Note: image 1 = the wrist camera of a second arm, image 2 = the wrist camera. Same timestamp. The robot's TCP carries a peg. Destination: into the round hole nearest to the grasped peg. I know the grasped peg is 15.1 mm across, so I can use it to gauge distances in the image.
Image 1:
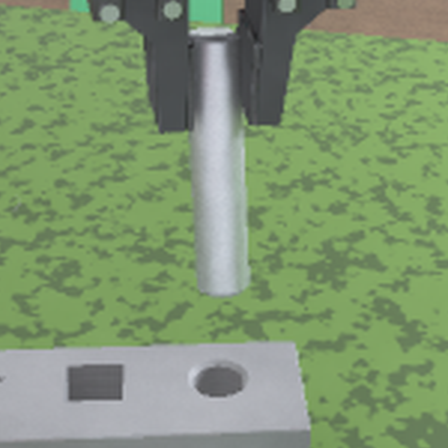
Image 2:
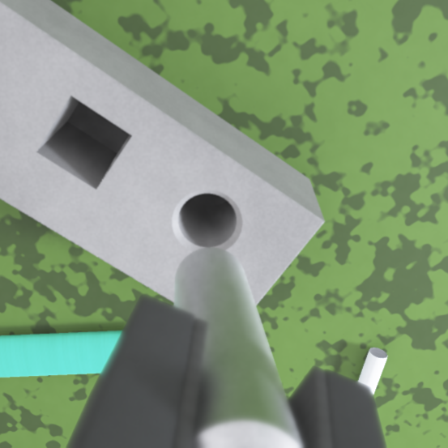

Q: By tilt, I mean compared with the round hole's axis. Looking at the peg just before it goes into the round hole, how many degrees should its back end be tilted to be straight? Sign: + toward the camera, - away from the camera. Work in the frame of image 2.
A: -10°

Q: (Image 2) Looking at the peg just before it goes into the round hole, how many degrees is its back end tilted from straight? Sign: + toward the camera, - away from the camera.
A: +10°

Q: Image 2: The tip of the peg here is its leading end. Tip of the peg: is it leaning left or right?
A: Left.

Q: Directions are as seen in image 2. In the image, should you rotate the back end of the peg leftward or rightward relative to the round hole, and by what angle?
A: Leftward, 3°

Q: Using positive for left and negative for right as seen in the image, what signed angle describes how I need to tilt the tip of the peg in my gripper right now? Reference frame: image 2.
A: -3°

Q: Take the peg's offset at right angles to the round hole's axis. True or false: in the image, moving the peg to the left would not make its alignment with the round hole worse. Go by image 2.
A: True

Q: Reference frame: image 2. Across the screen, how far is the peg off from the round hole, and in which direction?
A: 2 mm to the right

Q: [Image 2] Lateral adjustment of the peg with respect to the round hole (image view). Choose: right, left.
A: Left
